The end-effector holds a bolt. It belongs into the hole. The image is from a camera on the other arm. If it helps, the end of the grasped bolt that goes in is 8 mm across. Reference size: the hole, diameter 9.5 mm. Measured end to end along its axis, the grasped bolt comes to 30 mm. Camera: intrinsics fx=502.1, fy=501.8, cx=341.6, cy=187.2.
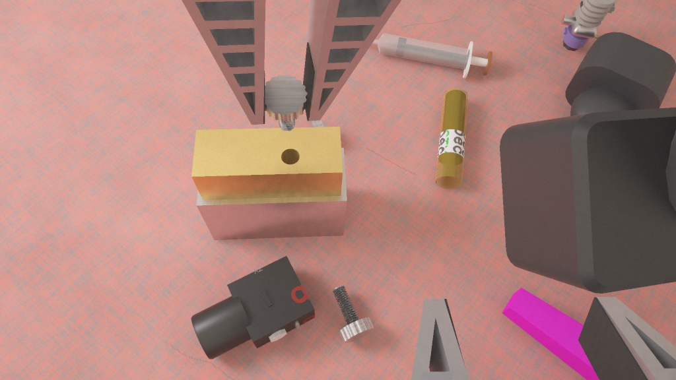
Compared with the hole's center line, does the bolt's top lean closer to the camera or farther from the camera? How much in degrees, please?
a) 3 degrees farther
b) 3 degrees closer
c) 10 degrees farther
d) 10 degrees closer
d
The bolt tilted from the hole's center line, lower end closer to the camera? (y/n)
No
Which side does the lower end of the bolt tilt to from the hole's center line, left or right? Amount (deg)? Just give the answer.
0 degrees
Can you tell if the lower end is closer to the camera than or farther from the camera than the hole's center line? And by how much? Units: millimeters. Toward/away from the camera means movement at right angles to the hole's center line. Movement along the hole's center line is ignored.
Farther, 4.1 mm
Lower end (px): x=287, y=124
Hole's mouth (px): x=290, y=156
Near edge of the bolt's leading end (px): x=287, y=131
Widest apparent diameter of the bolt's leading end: 16 px
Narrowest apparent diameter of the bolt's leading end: 15 px
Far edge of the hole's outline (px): x=289, y=148
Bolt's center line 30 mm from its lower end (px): x=284, y=94
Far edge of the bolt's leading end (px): x=286, y=116
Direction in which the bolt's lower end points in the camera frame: [-0.07, 0.30, 0.95]
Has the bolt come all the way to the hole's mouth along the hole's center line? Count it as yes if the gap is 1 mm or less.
No
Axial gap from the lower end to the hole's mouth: 23.1 mm
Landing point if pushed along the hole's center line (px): x=289, y=149
